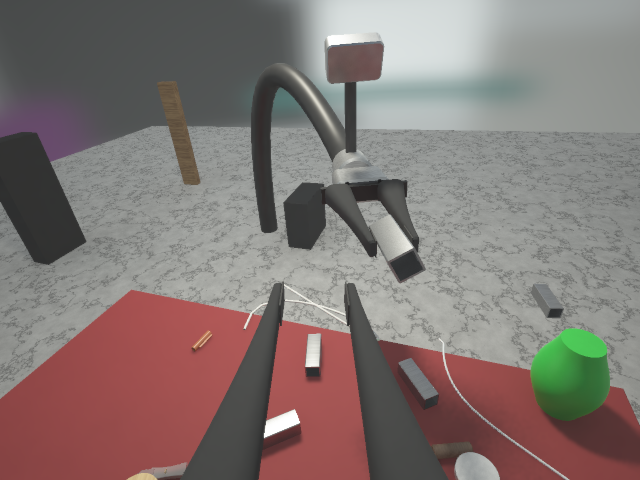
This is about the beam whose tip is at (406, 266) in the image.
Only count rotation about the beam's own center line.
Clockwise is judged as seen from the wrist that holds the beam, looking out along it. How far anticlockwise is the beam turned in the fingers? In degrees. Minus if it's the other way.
-27
